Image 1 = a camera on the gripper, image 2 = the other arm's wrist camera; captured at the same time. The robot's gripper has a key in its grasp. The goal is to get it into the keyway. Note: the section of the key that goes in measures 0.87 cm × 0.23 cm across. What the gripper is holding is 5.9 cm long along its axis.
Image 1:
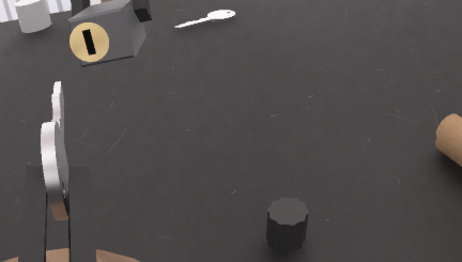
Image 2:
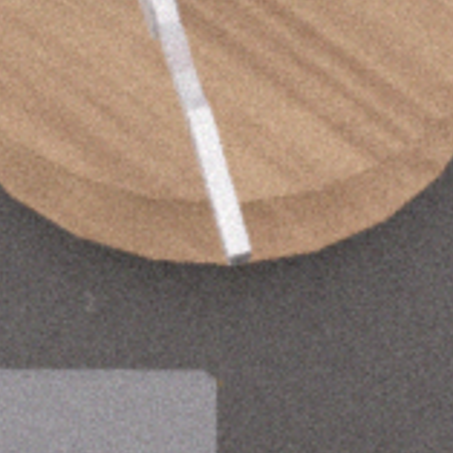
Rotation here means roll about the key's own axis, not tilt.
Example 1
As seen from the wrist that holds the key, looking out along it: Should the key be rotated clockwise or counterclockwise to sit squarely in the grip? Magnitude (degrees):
11.2° clockwise
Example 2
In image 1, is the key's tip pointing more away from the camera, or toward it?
away
